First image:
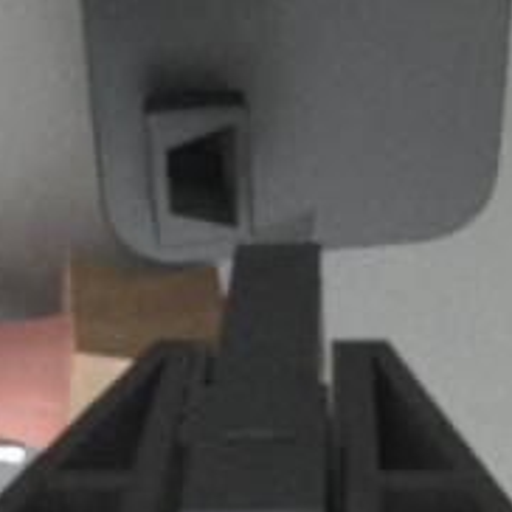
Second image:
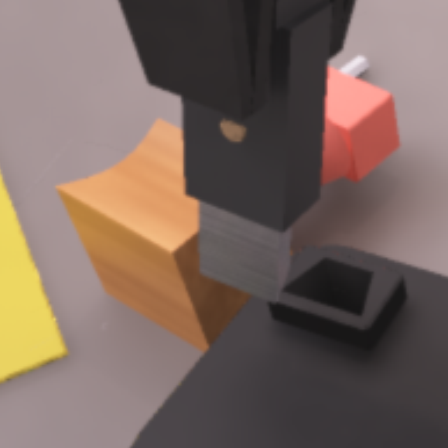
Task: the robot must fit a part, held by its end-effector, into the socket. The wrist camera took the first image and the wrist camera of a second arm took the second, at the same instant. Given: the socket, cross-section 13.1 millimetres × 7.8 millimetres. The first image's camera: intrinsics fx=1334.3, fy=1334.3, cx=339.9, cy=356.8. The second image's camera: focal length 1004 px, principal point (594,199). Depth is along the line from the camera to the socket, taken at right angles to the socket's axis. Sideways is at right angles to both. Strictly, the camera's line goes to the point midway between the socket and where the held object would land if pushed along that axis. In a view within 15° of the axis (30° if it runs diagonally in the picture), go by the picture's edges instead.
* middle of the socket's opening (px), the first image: (202,179)
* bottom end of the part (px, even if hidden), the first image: (286,256)
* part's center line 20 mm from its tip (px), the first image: (278,335)
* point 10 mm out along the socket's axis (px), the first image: (213,221)
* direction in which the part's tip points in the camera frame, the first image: [0.00, -0.45, 0.89]
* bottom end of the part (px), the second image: (252,275)
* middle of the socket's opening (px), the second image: (335,283)
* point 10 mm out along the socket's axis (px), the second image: (323,234)
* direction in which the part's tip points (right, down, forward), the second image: [-0.21, 0.80, 0.57]
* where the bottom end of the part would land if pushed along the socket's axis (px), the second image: (263,311)
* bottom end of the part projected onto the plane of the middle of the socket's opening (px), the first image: (275,224)

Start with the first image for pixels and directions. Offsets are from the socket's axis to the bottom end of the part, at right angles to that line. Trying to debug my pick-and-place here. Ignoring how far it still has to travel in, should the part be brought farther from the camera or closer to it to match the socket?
Closer

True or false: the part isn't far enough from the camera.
False

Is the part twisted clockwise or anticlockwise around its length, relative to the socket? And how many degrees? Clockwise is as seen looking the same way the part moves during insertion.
1° anticlockwise

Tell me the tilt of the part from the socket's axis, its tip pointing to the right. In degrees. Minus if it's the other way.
9

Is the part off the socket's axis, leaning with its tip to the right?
yes

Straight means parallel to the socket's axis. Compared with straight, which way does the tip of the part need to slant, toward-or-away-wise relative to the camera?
Toward the camera

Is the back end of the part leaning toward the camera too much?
Yes

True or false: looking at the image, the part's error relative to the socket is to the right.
True

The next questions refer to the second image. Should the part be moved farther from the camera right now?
Yes

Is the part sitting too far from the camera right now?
No

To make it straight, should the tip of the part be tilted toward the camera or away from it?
The tip should be tilted 4° away from the camera.

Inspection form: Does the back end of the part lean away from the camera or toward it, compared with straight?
The back end leans 4° away from the camera.
